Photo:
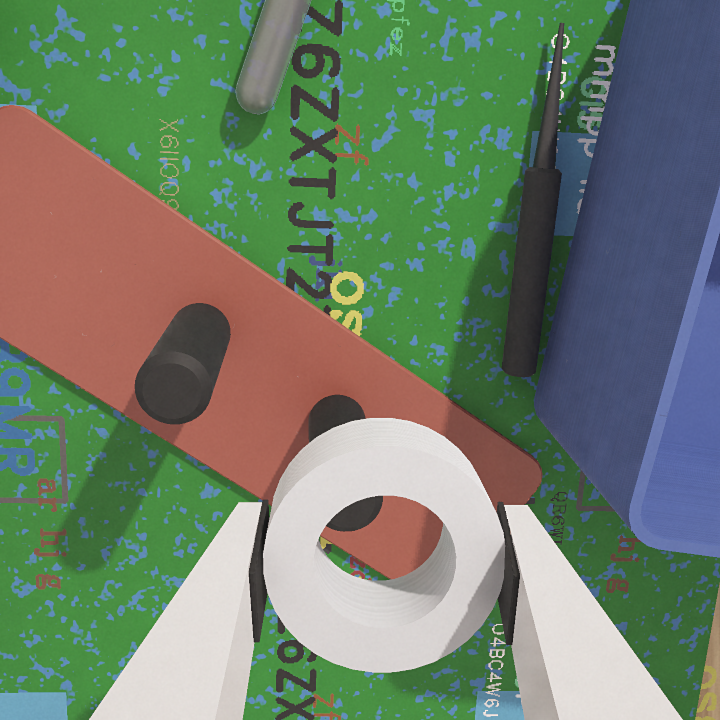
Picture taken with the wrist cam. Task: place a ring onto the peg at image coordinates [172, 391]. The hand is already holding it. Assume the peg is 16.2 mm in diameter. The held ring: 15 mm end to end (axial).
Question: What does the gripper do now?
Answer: Swing the ring's tail end 3° to the right and 3° away from the viewer, pivoting on its leading end. Shift the ring 4.03 cm to the left and 0.33 cm toward the viewer. Then slide it straight on.
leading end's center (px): (379, 521)
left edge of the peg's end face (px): (142, 388)
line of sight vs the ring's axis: 23°
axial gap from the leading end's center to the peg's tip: 4.59 cm
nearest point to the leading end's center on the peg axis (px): (129, 479)
